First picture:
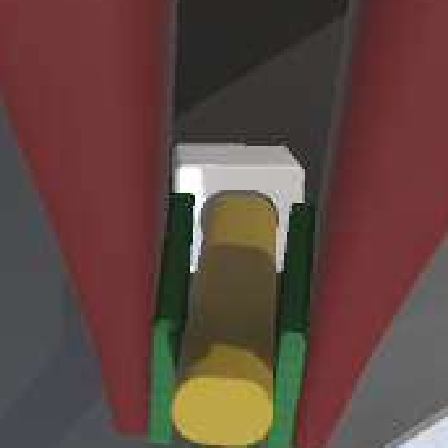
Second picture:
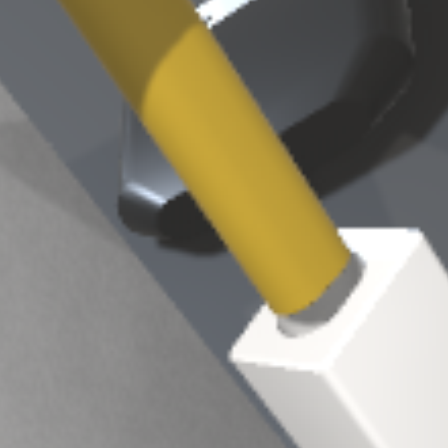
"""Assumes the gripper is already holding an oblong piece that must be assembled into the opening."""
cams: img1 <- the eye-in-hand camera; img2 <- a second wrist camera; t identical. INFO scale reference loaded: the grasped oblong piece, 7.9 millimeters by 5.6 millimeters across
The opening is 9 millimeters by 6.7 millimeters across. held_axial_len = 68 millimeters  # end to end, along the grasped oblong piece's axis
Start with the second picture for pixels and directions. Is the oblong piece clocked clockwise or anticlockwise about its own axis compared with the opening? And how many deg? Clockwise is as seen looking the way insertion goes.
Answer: clockwise, 3.6°
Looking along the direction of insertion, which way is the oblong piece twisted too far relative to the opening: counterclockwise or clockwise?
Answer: clockwise
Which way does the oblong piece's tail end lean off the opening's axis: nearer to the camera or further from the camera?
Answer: further
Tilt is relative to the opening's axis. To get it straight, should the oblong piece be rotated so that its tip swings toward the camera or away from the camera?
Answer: Away from the camera
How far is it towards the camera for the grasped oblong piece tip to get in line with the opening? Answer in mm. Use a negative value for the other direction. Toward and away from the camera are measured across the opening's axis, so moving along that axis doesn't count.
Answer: -0.3
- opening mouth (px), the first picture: (238, 219)
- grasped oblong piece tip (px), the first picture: (241, 220)
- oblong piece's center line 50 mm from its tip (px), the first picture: (228, 347)
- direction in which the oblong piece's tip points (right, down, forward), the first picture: [0.09, -0.38, 0.92]
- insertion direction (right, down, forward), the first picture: [0.02, -0.30, 0.95]
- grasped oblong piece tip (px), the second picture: (311, 282)
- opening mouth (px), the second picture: (320, 294)
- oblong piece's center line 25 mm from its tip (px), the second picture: (148, 36)
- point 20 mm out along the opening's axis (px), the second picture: (196, 117)
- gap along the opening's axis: 1.7 mm
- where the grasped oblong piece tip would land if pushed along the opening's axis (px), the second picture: (321, 295)
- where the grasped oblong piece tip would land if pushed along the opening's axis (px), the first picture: (240, 218)
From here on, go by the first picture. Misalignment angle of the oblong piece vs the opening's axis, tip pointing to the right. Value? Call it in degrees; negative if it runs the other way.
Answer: +4.2
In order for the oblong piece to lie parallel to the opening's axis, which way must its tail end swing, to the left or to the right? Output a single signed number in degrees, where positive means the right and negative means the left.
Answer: +4.2
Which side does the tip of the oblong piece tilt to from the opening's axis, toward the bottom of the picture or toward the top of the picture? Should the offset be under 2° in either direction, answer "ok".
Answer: up
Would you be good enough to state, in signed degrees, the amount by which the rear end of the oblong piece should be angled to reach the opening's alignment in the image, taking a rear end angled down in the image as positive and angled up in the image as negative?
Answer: -4.6°
